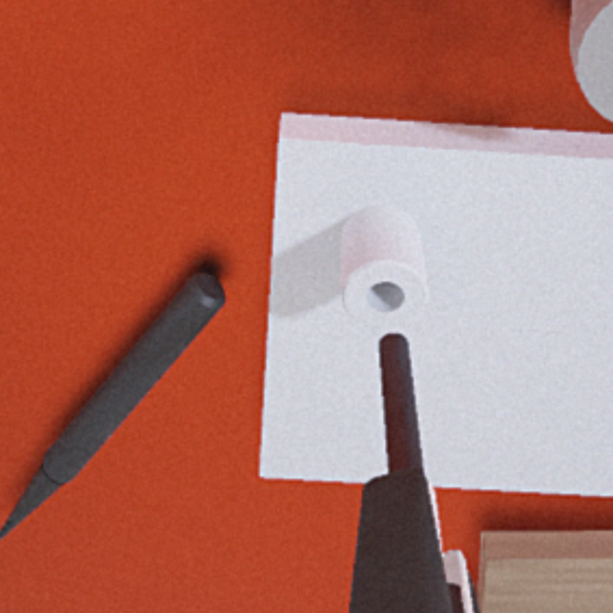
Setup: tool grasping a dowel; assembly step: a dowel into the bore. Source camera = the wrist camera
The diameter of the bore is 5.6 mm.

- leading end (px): [393, 344]
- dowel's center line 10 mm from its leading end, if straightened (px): [399, 405]
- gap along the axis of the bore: 9.2 mm
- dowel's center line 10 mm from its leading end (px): [399, 405]
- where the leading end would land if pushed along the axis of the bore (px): [389, 296]
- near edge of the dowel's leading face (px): [392, 332]
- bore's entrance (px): [385, 297]
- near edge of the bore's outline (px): [383, 281]
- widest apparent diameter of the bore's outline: 39 px
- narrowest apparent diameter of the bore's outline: 31 px
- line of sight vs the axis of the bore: 41.1°
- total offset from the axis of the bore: 0.6 mm
